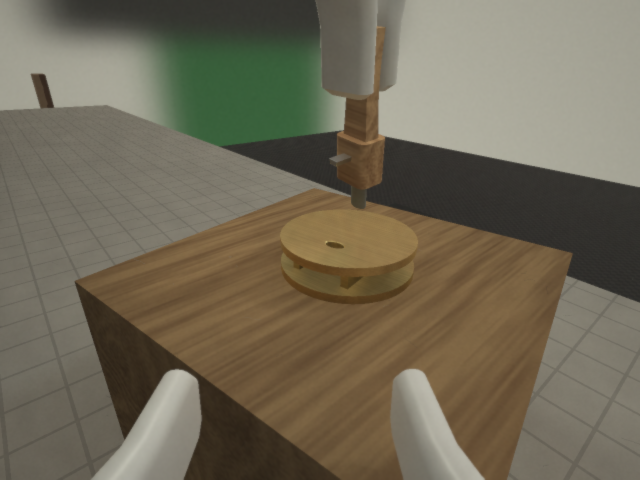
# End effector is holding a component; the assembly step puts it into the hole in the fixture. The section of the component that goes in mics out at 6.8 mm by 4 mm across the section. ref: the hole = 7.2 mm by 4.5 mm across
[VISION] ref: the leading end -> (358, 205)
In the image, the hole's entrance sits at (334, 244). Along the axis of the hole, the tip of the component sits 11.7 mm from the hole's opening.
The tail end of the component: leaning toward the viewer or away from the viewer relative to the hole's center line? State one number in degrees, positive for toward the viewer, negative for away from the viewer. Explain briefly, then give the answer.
If it were straight, the component would be seen about 70° from end-on
It's seen about 59° from end-on
Its tail end leans 70 - 59 = 11° toward the viewer, so its leading end points away from the viewer
Answer: 11

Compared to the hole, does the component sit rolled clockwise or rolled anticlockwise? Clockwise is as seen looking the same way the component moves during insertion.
clockwise

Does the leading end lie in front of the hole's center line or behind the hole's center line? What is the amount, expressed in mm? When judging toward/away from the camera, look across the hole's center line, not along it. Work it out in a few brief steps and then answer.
Leading end at (358, 205), hole at (334, 244)
Gap along the axis ≈ 11.7 mm
Pushed straight in, it lands at (356, 234)
Its miss has a component of 11.6 px away from the viewer
Scale that way ≈ 1.17 px/mm
Offset = 11.6 / 1.17 = 9.9 mm
Answer: behind, 9.9 mm

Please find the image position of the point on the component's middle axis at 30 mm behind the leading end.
(361, 124)

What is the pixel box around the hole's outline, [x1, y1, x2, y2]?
[325, 241, 343, 248]

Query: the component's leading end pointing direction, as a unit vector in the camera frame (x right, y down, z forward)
[0.03, 0.81, 0.59]

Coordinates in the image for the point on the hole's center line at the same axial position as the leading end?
(336, 214)
